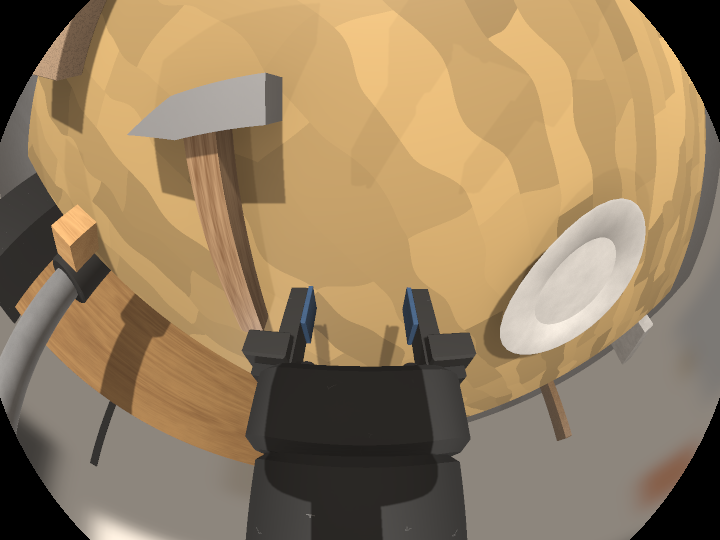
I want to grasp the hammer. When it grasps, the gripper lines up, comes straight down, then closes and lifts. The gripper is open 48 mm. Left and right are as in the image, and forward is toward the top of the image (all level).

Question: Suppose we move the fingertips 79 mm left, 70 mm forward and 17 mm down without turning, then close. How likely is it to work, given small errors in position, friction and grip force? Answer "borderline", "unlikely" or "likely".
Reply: borderline

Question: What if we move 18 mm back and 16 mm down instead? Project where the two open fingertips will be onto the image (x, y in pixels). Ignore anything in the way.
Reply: (322, 299) and (397, 300)

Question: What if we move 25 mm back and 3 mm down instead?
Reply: (321, 321) and (398, 322)

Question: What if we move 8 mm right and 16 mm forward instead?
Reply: (327, 273) and (423, 275)
